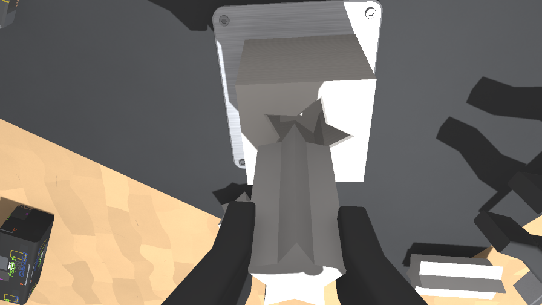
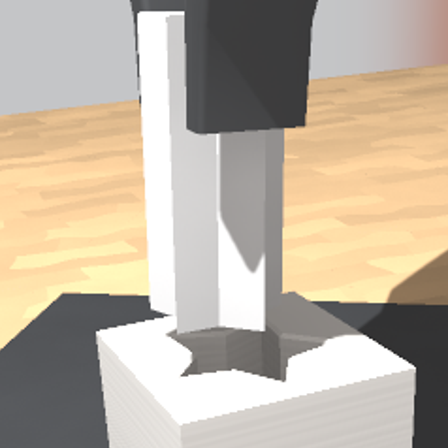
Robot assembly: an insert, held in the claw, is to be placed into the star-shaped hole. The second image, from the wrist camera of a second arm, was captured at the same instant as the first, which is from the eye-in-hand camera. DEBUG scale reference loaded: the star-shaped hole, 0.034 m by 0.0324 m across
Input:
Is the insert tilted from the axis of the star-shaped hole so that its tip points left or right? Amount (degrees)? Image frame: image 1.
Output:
right, 1°
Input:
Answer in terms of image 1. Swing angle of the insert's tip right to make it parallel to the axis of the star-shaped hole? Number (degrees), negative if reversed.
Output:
-1
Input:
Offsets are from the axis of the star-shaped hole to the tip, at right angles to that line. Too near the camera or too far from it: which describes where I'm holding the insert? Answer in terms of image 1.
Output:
Too far from it.
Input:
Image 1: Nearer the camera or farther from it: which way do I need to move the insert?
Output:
Nearer the camera.
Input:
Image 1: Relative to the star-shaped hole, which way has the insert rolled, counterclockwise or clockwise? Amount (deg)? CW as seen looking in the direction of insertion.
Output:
counterclockwise, 16°
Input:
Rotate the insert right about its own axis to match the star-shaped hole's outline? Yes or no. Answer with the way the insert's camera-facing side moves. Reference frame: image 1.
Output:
yes
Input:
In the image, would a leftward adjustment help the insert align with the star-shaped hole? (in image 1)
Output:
No
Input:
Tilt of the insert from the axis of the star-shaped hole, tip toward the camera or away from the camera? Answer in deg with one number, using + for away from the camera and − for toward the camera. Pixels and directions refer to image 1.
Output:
3
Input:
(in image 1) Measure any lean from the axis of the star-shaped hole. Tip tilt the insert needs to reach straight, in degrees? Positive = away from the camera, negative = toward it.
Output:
-3°
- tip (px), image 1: (293, 155)
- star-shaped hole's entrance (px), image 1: (305, 137)
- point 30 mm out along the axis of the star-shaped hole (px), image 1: (310, 190)
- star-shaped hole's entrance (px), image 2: (244, 348)
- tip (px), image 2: (217, 313)
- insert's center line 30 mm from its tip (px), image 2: (215, 162)
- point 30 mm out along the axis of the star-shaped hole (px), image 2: (238, 201)
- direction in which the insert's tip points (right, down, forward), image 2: [0.02, 0.91, 0.42]
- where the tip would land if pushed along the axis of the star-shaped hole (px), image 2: (218, 343)
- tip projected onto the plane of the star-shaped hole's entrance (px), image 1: (293, 145)
